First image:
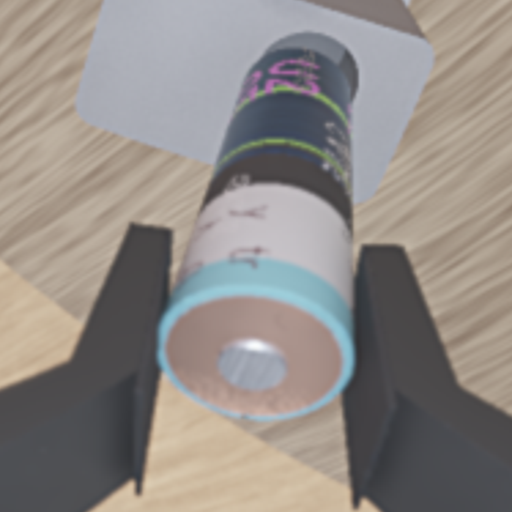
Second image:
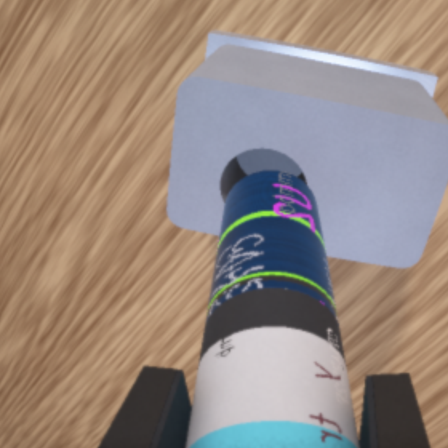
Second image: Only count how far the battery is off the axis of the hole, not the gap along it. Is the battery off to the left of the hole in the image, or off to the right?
It's off to the right.

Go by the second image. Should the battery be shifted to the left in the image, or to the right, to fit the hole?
It should be shifted to the left.

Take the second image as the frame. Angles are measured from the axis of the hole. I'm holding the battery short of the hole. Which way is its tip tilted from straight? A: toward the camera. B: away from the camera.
B

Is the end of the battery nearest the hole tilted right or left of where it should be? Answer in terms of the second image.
left

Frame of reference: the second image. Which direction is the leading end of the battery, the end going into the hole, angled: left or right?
left

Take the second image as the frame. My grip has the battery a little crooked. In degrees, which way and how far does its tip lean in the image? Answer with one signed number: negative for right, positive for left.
5°
